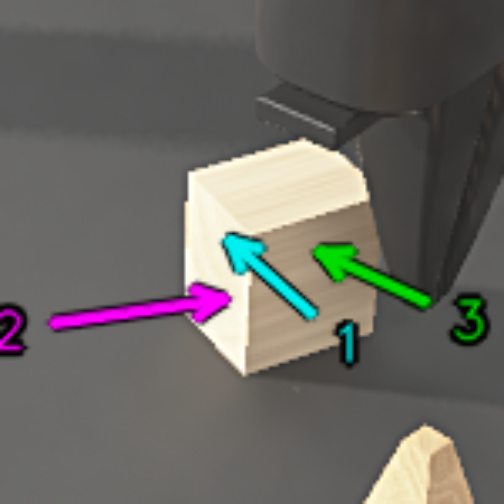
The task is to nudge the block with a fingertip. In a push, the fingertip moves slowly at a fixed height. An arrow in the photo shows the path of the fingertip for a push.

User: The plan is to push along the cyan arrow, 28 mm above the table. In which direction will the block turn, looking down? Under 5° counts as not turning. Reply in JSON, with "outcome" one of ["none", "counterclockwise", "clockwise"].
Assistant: {"outcome": "clockwise"}
